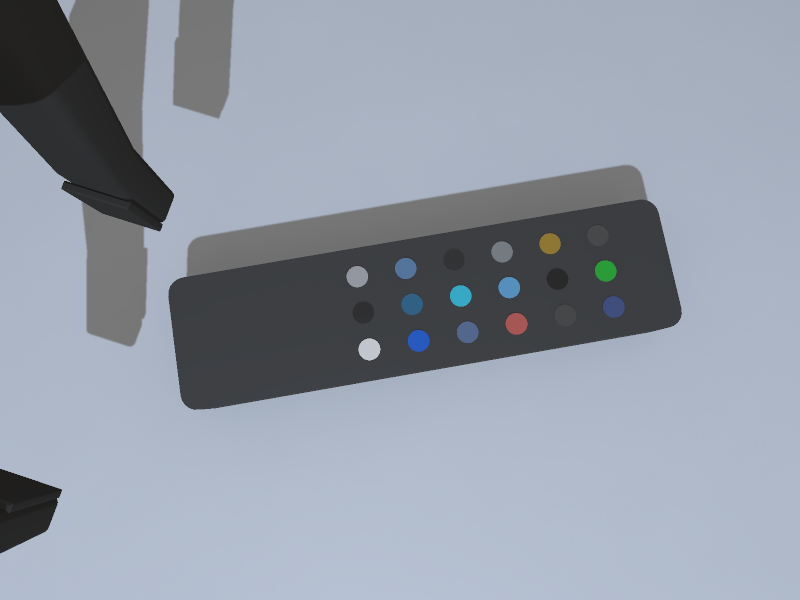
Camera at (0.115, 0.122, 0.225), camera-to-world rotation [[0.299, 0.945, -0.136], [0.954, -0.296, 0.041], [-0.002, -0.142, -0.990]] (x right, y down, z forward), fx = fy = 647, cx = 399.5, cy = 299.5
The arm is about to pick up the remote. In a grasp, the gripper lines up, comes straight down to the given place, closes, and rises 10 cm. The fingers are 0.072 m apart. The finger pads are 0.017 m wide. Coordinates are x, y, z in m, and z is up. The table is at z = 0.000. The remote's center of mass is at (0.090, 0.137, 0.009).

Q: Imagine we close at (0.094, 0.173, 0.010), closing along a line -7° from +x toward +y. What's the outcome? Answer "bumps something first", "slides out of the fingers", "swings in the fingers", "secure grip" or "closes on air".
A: secure grip
